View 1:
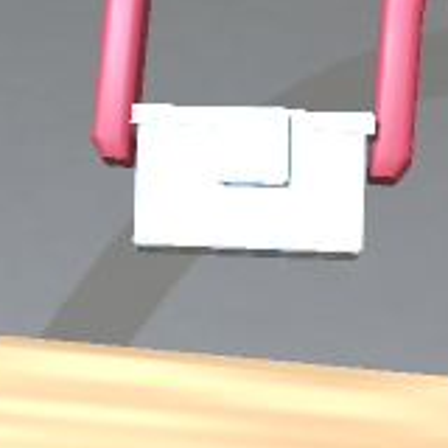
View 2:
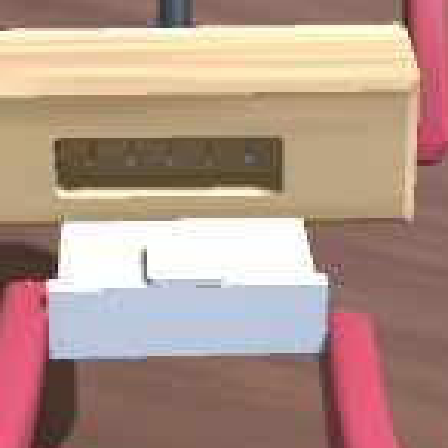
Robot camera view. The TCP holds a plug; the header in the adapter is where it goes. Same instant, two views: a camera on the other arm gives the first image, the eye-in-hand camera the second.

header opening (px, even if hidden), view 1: [253, 367]
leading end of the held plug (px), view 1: [247, 252]
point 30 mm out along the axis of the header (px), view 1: [277, 85]
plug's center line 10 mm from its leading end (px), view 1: [250, 159]
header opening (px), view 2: [169, 167]
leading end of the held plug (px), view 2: [181, 248]
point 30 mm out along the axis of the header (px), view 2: [161, 315]
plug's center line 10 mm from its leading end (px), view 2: [185, 297]
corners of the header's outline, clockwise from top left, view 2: [53, 138], [284, 135], [283, 195], [56, 197]
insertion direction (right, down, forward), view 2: [0.03, -0.45, 0.89]
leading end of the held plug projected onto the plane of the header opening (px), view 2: [183, 192]
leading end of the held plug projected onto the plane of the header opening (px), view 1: [237, 368]
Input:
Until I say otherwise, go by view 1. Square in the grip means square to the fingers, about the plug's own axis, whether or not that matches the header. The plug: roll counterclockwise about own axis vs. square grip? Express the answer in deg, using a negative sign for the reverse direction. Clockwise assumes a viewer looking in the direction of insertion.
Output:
6
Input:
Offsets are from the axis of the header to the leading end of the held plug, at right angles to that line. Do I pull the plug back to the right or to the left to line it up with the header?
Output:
right
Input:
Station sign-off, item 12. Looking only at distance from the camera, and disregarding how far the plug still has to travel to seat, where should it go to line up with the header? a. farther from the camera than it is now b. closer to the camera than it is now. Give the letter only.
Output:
b
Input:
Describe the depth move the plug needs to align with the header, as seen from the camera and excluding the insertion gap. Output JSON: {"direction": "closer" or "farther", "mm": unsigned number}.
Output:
{"direction": "closer", "mm": 3}
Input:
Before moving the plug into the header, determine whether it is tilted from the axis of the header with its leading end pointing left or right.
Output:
right
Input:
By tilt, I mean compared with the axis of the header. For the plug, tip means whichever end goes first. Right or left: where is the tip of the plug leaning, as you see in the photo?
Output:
right
